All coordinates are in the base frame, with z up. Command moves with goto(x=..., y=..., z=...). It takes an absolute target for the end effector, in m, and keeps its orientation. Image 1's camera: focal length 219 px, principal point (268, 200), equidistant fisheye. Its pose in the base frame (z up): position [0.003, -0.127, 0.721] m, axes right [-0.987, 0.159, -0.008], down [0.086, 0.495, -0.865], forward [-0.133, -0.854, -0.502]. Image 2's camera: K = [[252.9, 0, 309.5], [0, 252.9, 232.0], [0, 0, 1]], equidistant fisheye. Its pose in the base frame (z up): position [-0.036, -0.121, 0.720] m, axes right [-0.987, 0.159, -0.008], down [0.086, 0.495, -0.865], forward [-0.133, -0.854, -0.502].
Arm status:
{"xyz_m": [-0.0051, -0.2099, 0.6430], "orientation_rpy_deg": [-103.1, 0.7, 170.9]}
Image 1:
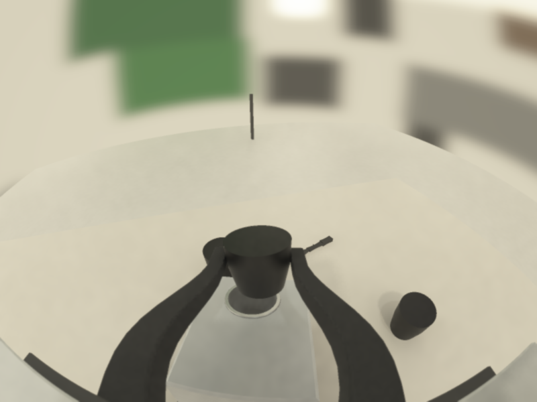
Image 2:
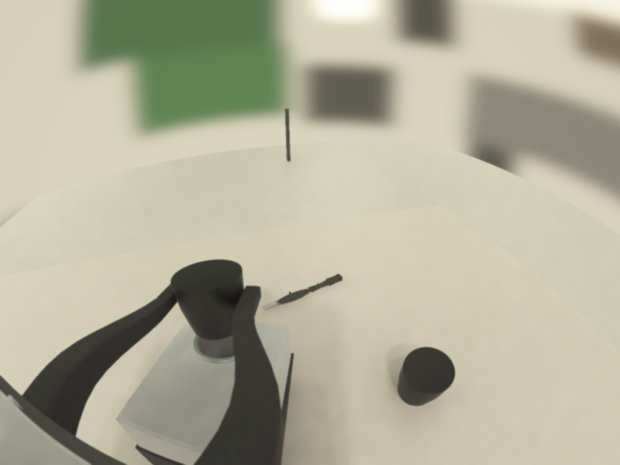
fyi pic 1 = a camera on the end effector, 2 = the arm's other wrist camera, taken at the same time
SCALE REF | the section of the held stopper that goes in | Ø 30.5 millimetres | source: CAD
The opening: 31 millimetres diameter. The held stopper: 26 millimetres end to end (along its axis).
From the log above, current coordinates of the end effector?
[-0.0051, -0.2099, 0.6430]
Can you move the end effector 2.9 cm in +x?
goto(x=0.0239, y=-0.2099, z=0.6430)
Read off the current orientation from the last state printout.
[-103.1, 0.7, 170.9]
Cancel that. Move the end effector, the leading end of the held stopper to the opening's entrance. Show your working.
Now at [-0.0051, -0.2099, 0.6430]
Move by [0.0049, -0.0090, -0.0254]
x: -0.0051 + 0.0049 = -0.0002
y: -0.2099 - 0.0090 = -0.2189
z: 0.6430 - 0.0254 = 0.6176
Final answer: goto(x=-0.0002, y=-0.2189, z=0.6176)
